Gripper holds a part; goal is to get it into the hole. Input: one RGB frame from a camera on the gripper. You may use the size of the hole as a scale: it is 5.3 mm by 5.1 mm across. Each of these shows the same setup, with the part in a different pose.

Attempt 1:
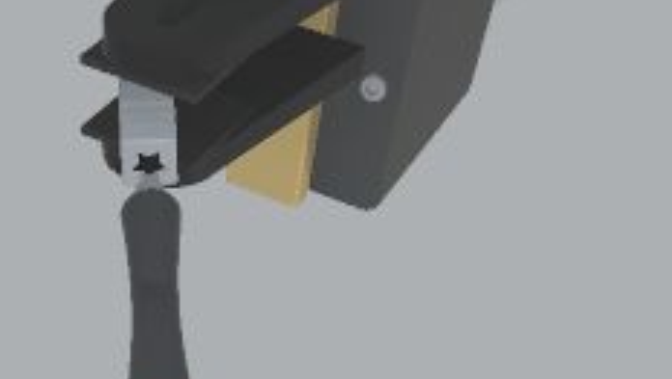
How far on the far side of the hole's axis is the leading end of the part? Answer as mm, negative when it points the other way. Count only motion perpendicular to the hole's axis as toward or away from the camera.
-2.9

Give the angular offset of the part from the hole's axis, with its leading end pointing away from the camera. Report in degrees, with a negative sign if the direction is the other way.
0

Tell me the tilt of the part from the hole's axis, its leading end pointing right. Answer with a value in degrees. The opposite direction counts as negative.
0
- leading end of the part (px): [149, 181]

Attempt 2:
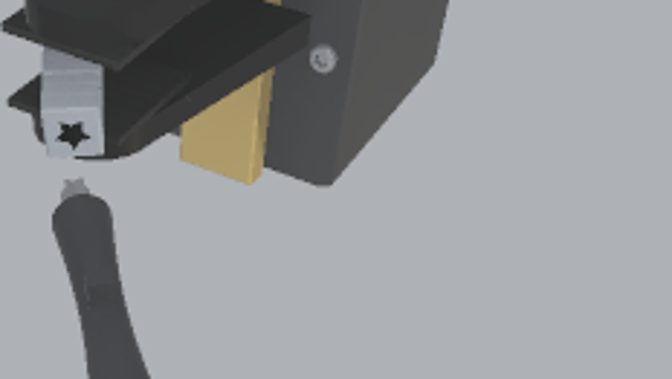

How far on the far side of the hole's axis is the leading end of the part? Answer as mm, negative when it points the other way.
3.5

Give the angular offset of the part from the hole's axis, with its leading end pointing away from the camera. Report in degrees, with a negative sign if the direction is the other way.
1

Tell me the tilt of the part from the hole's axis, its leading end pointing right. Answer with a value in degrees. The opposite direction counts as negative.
-9
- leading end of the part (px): [74, 187]

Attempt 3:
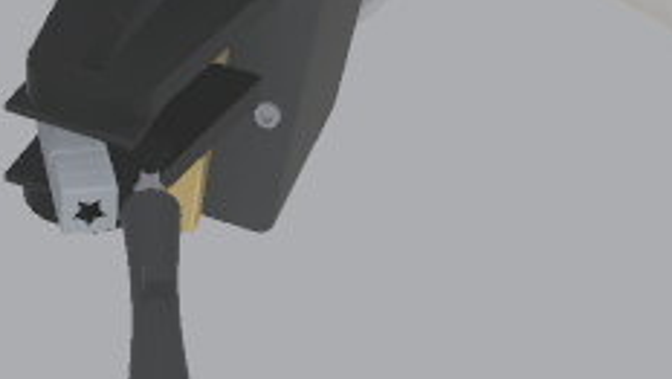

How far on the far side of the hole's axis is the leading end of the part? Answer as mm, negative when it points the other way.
-3.1

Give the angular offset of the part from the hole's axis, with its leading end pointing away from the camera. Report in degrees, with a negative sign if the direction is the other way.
3

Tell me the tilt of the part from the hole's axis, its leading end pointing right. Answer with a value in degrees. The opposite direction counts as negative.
10
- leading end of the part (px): [149, 181]
